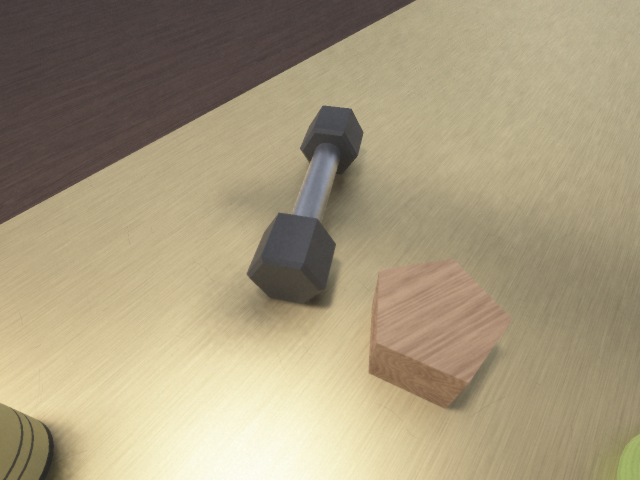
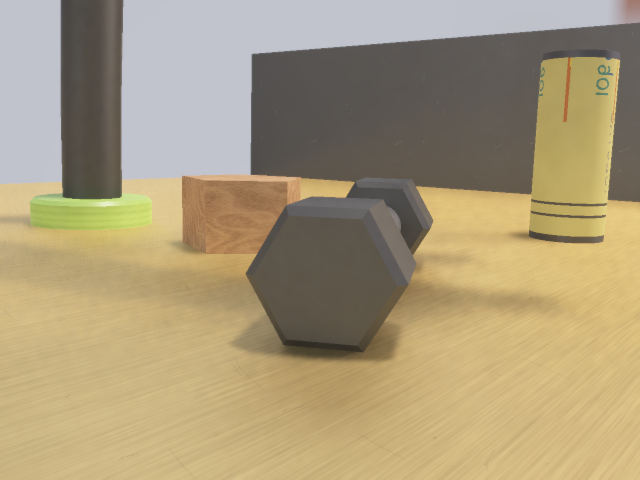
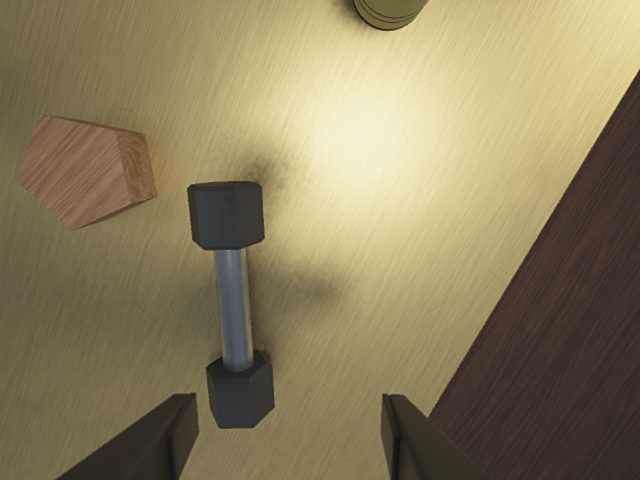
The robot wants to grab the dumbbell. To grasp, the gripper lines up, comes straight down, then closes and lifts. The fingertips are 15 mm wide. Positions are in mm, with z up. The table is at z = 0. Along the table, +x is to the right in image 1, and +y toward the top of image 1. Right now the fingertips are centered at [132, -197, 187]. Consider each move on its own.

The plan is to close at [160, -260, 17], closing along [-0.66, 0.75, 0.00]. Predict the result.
It slips out as the fingers close.

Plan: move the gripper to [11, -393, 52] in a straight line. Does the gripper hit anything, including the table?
Yes

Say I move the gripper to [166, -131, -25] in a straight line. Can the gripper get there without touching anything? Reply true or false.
false
